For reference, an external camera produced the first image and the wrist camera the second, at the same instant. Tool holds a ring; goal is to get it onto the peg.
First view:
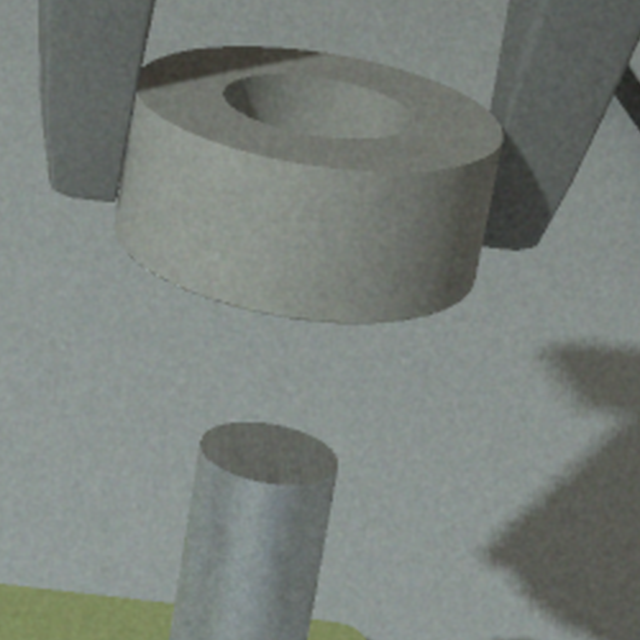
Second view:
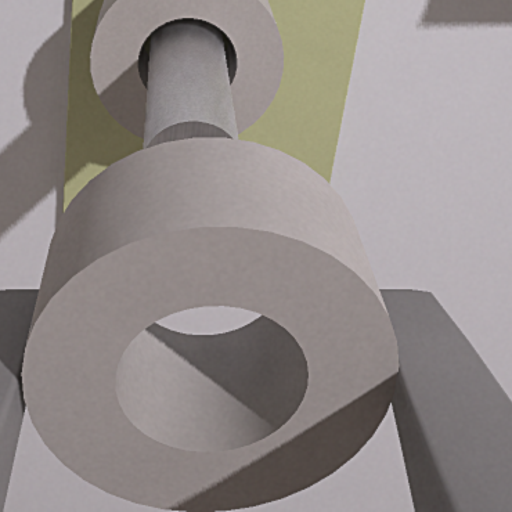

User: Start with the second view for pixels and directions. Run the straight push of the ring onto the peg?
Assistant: Yes. It's lined up and straight, so slide it straight on.
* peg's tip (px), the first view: (269, 452)
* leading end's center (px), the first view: (293, 250)
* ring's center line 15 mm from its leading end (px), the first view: (313, 128)
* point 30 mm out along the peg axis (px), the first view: (307, 220)
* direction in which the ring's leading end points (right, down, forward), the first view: [-0.10, 0.92, 0.38]
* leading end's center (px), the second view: (205, 272)
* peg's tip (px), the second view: (192, 165)
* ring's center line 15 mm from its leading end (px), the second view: (211, 362)
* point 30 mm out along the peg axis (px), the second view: (198, 293)
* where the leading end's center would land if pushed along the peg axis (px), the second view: (199, 164)
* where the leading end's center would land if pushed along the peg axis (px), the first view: (259, 452)
